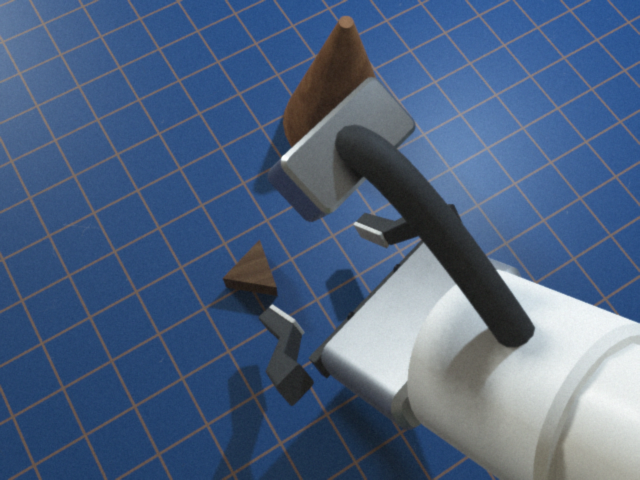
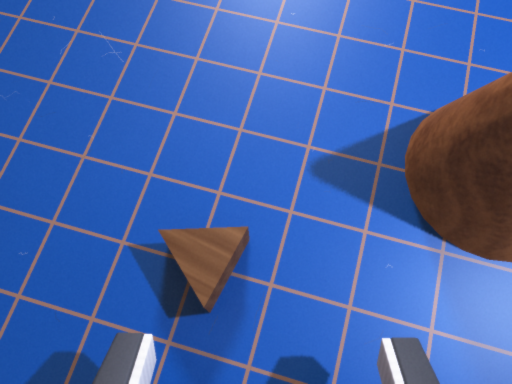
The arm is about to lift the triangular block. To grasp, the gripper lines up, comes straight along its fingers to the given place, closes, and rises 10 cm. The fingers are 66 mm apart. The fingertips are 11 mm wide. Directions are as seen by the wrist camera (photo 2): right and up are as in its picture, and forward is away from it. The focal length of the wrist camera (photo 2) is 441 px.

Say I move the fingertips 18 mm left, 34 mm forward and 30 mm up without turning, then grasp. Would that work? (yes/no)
yes

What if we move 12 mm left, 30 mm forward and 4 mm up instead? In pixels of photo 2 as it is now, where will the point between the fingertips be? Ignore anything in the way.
(230, 307)

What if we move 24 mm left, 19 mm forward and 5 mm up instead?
(193, 314)

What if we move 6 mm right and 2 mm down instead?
(288, 355)

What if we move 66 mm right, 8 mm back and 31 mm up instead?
(503, 247)

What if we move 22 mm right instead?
(342, 348)
